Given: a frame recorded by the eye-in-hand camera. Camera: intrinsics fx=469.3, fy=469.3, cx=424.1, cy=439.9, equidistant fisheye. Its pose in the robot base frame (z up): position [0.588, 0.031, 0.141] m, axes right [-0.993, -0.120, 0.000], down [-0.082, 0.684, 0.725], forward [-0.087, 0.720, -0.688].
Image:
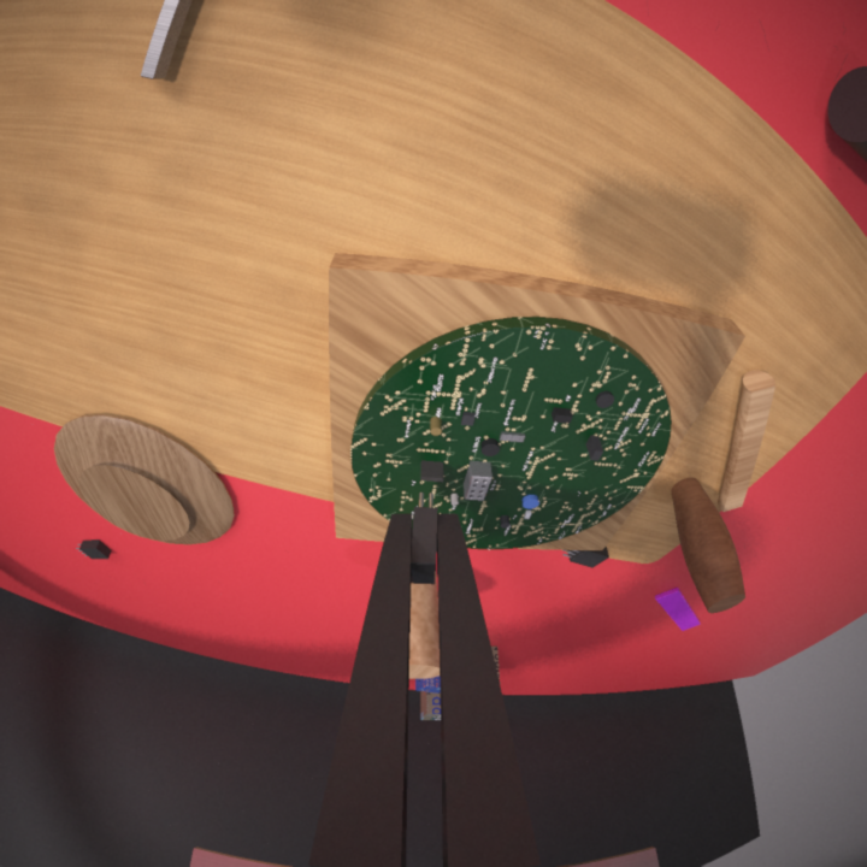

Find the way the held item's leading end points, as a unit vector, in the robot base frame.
[-0.04, 0.00, -1.00]
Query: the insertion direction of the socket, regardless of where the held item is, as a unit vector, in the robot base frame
[0.00, 0.00, -1.00]
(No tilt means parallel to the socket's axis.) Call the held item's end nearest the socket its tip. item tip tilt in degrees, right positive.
2
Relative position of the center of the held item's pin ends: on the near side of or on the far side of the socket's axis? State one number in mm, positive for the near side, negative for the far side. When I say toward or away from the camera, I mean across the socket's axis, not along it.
12.7
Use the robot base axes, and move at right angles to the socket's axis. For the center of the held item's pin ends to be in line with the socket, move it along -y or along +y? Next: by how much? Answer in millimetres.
8.5 mm +y
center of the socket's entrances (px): (478, 489)
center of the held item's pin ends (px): (426, 502)
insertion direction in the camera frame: [0.00, -0.73, 0.69]
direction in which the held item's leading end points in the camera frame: [0.04, -0.72, 0.69]
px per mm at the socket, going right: 2.5
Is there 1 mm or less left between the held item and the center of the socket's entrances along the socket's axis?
no
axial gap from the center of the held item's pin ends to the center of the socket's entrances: 14.5 mm
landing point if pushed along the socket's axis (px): (426, 471)
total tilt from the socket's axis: 2°
